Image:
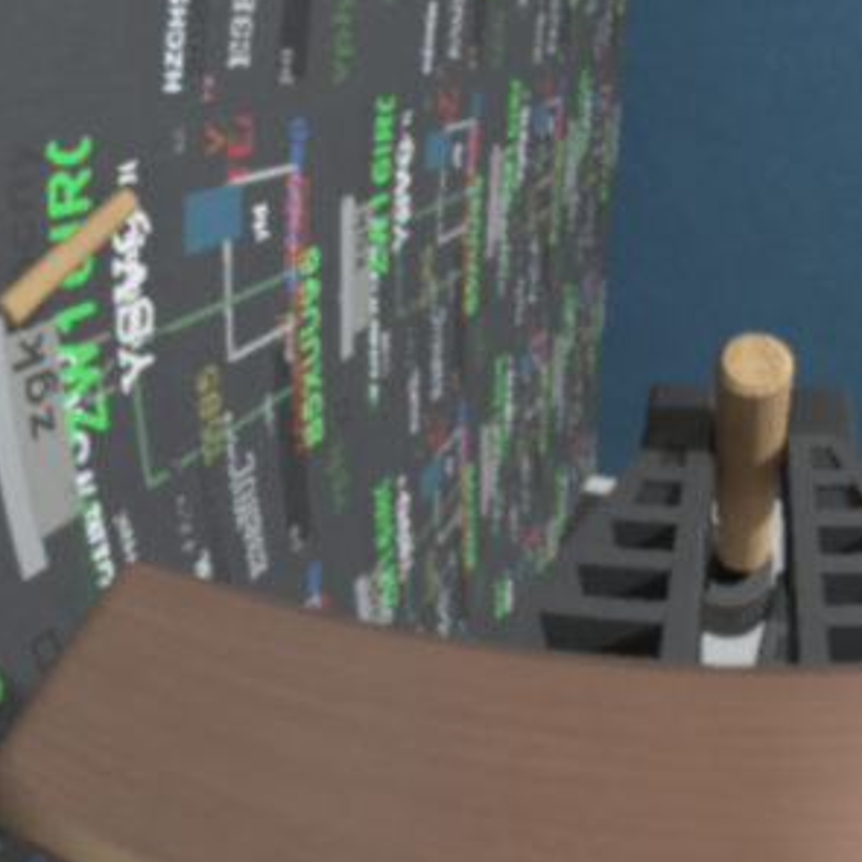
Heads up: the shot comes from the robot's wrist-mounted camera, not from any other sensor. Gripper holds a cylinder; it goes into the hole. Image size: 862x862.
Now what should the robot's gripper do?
Tilt the cylinder's back end 3.7° toward the viewer, pivoting on its leading end. Move the cylinder 3 mm to the left and 2 mm away from the viewer. Then slide it straight in.
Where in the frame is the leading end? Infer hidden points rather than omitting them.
[743, 549]
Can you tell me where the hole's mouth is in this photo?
[726, 563]
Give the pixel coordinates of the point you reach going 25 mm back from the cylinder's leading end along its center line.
[746, 487]
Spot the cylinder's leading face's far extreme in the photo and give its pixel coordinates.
[742, 530]
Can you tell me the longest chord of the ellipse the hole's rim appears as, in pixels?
50
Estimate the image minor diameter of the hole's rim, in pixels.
44
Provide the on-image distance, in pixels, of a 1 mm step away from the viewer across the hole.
5.0
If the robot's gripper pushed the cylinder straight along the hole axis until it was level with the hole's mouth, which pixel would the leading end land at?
[743, 571]
